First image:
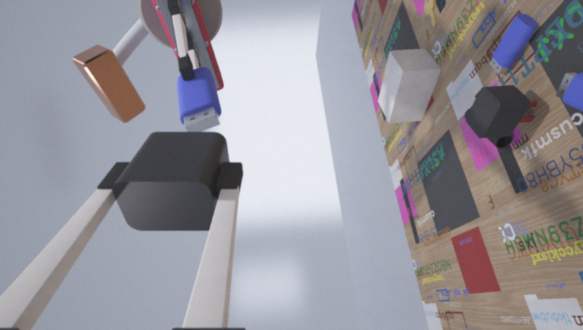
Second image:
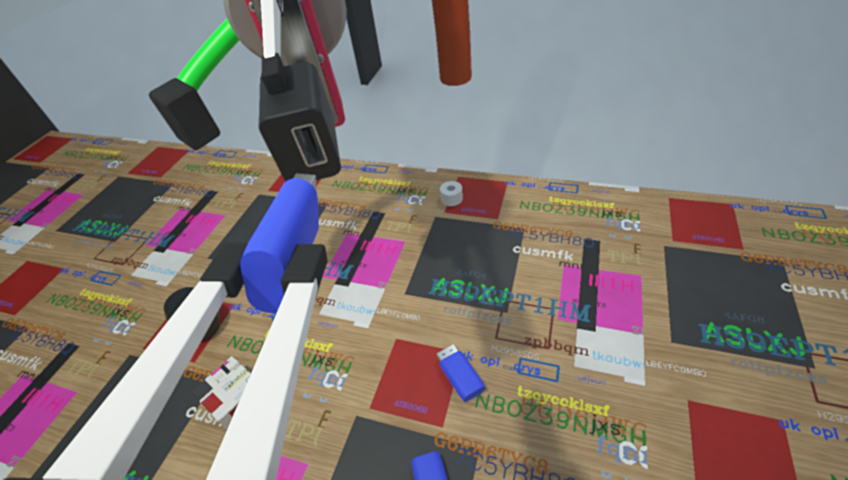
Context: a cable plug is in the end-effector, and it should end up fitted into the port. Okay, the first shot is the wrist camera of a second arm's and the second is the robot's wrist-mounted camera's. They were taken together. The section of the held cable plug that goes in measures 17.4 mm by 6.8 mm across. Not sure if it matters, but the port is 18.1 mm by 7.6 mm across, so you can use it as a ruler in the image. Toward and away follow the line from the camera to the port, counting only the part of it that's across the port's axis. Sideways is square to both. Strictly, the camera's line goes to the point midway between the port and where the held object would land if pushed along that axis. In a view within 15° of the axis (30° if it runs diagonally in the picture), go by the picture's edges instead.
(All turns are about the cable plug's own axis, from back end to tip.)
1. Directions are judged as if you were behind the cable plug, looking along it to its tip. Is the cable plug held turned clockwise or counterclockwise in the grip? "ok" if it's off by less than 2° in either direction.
Clockwise

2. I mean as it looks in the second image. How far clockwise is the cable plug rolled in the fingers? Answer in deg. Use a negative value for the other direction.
5

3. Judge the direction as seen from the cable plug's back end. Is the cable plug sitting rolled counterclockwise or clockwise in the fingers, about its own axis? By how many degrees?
Clockwise, 5°
